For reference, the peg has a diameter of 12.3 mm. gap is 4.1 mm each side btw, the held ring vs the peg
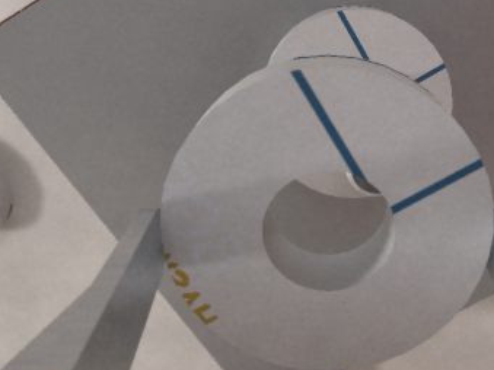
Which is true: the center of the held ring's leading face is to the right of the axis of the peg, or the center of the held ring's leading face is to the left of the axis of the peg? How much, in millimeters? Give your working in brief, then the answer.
Leading end at [328, 201], peg at [378, 168]
Gap along the axis ≈ 10.0 mm
Pushed straight on, it lands at [326, 180]
Its miss has a component of 53.5 px to the left
Scale that way ≈ 5.28 px/mm
Offset = 53.5 / 5.28 = 10.1 mm
So: 10.1 mm left
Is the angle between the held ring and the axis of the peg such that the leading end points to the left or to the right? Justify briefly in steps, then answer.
Leading end at [328, 201]
10 mm back along its center line: [328, 227]
If it were straight, that would be at [331, 227]
The difference has a component of 2.1 px to the left
At about 6.39 px/mm, that's 2.1 / 6.39 = 0.3 mm
Its tail end leans asin(0.3 / 10) = 2° that way, so its leading end points to the right
So: right
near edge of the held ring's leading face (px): [292, 58]
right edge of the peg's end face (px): [404, 162]
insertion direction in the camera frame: [-0.08, -0.32, 0.94]
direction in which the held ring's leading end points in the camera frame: [-0.04, -0.31, 0.95]
